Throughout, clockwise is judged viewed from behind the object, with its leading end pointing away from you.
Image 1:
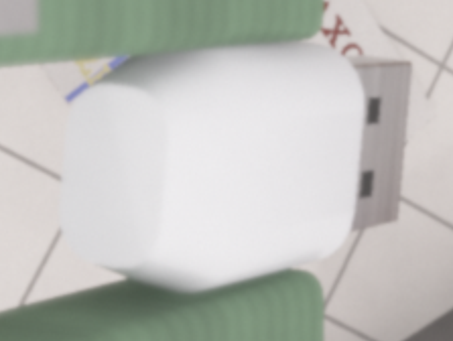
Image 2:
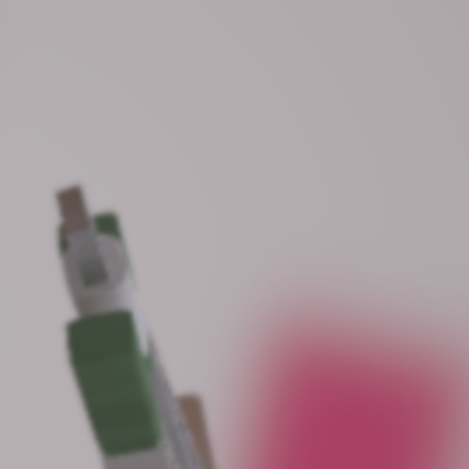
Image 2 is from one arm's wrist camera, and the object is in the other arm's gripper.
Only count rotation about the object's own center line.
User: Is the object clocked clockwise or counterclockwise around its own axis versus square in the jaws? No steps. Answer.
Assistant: Clockwise
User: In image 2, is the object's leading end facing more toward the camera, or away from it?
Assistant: Toward
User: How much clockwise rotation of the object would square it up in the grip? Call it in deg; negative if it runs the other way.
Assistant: -5
